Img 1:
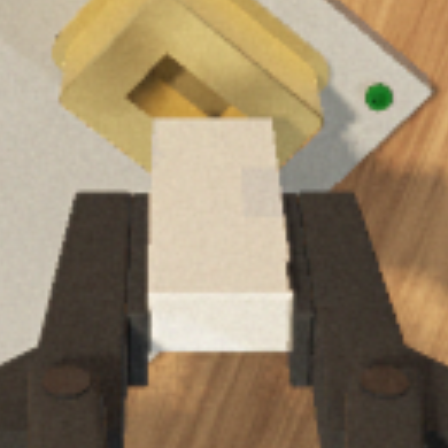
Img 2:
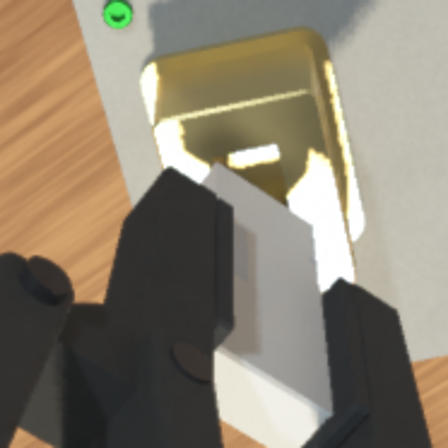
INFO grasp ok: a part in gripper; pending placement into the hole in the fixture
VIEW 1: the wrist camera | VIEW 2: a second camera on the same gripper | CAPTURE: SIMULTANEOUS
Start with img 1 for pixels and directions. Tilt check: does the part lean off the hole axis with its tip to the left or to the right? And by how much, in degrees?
0°
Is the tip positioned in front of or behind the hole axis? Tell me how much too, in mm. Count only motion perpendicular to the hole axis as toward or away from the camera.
Behind, 1.4 mm
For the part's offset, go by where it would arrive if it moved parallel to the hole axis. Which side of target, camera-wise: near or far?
Far.
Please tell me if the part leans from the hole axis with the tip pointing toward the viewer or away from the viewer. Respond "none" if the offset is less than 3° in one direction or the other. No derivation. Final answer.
none
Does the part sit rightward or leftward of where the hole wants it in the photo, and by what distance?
Rightward, 2.4 mm
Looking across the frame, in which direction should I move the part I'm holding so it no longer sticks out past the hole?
To the left.
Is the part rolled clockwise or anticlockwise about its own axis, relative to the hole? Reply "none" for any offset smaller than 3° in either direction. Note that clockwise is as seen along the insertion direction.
Anticlockwise
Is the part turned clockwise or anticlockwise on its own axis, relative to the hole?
Anticlockwise
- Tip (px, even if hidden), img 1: [211, 142]
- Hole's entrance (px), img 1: [192, 112]
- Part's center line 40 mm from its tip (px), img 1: [219, 315]
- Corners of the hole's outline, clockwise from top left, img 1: [166, 52], [259, 126], [216, 169], [124, 97]
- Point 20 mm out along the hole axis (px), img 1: [193, 185]
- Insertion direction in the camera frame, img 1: [0.00, -0.49, 0.87]
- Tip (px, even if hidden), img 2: [248, 212]
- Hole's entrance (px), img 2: [257, 206]
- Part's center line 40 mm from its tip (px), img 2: [253, 395]
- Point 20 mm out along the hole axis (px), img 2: [260, 285]
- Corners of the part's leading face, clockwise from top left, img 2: [217, 164], [308, 223], [278, 259], [187, 201]
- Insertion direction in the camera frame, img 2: [0.00, -0.49, 0.87]
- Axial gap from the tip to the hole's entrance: 6.4 mm
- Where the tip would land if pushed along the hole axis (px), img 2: [247, 189]
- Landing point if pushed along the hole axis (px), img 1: [211, 120]
